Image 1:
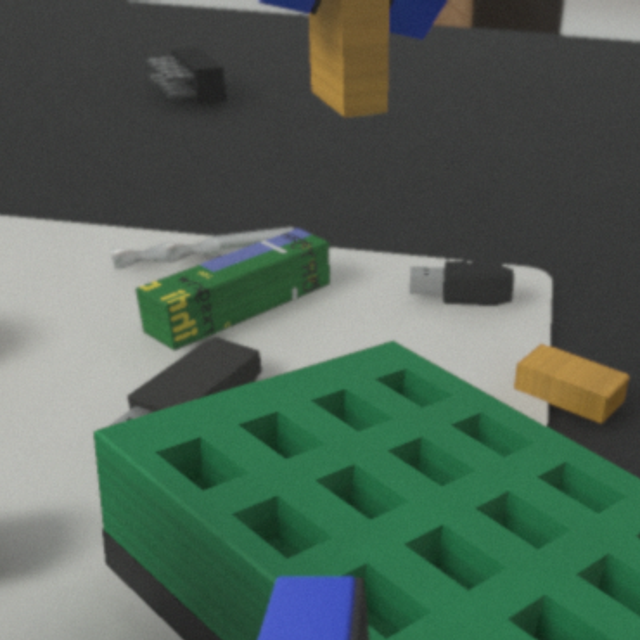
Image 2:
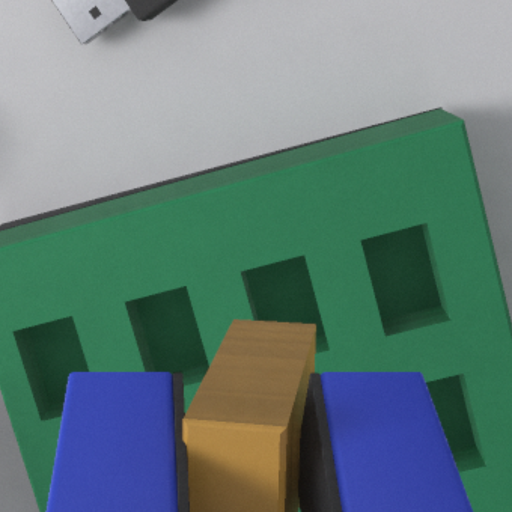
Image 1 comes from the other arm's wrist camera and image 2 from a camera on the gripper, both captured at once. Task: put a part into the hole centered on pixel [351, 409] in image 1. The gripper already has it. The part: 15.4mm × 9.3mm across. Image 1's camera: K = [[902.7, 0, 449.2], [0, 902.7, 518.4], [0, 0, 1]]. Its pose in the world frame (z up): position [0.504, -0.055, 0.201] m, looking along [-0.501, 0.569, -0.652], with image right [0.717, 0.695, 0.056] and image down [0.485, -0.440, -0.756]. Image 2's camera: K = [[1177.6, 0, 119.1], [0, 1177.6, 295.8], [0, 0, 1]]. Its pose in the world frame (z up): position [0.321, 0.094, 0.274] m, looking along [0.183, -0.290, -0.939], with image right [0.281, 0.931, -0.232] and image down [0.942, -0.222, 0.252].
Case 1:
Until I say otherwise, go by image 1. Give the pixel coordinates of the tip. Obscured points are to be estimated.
[349, 103]
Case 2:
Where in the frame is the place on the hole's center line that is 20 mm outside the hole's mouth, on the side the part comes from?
[358, 331]
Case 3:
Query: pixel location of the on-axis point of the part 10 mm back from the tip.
[348, 49]
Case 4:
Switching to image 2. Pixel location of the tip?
[273, 383]
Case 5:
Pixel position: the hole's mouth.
[285, 311]
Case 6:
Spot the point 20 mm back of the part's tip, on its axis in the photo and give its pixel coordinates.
[249, 453]
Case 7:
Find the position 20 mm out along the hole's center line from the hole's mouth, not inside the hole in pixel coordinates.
[287, 341]
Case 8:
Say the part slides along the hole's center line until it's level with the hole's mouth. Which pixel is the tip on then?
[270, 268]
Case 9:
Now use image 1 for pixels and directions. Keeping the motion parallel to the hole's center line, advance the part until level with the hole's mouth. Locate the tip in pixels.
[328, 396]
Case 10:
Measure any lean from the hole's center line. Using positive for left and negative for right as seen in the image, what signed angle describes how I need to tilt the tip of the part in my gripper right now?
5°
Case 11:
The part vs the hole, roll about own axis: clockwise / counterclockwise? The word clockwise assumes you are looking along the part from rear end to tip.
Clockwise
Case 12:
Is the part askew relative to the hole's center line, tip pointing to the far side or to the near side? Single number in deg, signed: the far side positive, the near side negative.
6
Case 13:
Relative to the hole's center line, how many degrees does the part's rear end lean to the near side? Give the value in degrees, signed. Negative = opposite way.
6
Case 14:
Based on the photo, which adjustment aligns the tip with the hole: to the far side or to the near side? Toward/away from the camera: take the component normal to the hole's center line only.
Near side
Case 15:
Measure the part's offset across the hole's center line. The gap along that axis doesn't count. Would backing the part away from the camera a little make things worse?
Yes
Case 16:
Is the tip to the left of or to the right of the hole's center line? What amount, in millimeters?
5.7 mm left
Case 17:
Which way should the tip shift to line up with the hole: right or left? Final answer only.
Right
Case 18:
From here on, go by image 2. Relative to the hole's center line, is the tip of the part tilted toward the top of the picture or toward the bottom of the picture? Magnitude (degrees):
3° up
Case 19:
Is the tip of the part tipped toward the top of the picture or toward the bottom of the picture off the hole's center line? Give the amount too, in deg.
3° up
